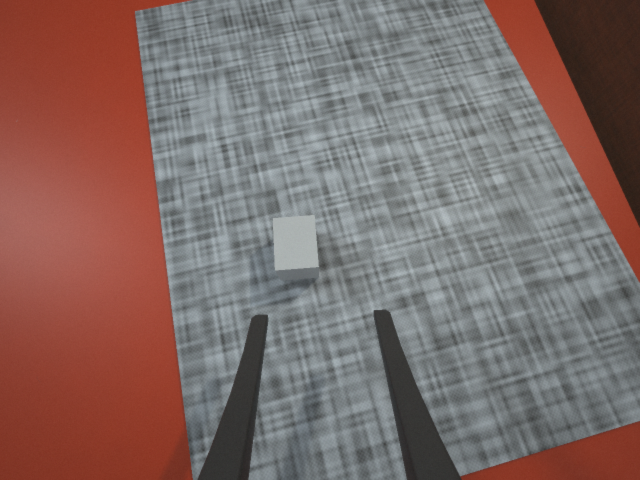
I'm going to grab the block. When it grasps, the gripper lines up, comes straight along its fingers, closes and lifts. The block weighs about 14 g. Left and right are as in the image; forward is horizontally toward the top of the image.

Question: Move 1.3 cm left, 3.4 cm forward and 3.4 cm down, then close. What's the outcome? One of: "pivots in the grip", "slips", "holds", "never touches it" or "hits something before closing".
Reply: holds

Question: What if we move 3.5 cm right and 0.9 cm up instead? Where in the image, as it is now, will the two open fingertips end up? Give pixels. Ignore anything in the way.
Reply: (354, 315) and (466, 310)

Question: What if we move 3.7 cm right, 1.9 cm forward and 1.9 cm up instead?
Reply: (359, 260) and (474, 256)

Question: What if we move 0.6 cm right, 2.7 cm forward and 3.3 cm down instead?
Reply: (290, 271) and (372, 268)
